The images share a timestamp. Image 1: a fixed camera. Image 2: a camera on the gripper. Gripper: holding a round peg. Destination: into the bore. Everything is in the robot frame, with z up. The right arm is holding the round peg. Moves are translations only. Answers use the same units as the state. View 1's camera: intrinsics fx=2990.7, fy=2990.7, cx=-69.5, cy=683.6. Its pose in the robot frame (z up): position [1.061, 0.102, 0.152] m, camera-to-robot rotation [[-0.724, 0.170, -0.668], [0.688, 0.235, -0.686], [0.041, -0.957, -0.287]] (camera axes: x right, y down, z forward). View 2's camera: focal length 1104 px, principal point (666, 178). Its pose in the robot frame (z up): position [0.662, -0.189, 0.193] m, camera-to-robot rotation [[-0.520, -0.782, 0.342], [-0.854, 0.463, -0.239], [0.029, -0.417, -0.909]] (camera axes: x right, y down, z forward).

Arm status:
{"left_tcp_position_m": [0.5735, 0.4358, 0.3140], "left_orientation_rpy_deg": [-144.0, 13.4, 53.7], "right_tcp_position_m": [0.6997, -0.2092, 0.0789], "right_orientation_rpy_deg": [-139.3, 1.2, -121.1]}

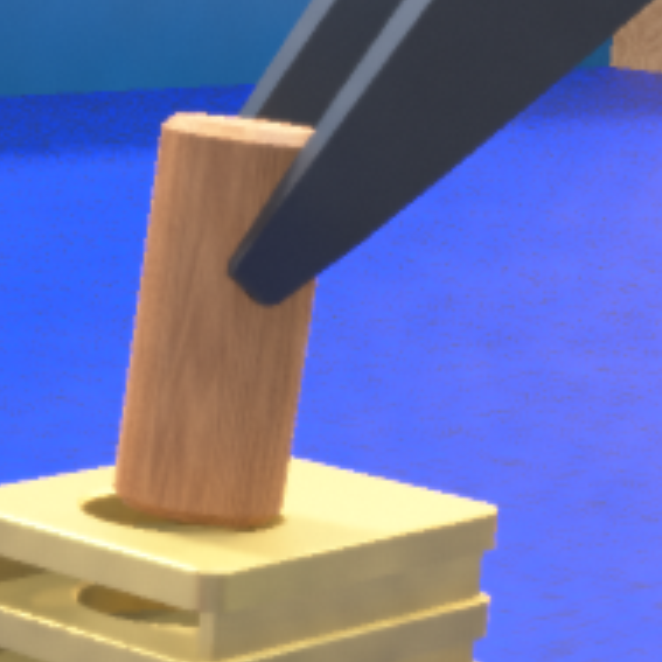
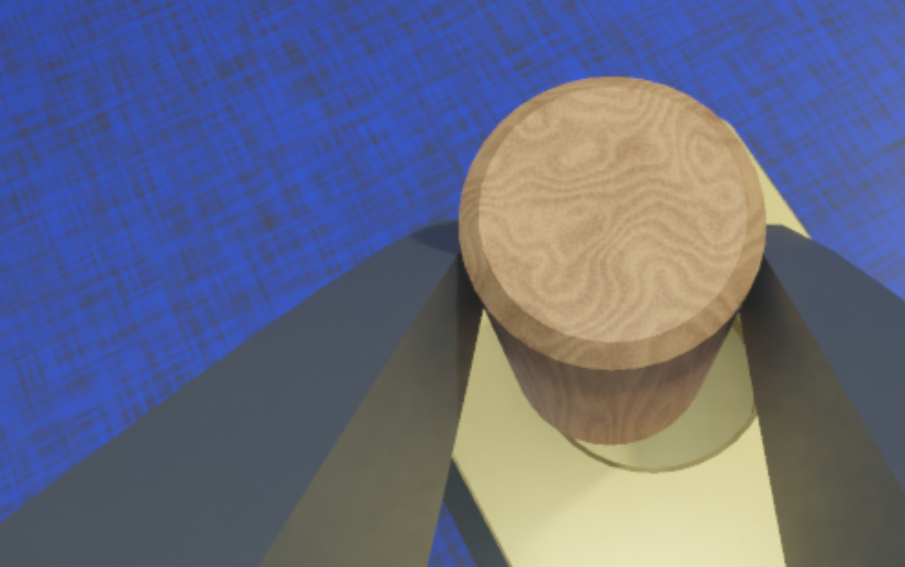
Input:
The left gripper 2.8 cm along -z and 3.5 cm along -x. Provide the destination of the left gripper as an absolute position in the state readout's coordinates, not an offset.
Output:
[0.5385, 0.4358, 0.2860]
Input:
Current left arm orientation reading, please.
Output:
[-144.0, 13.4, 53.7]
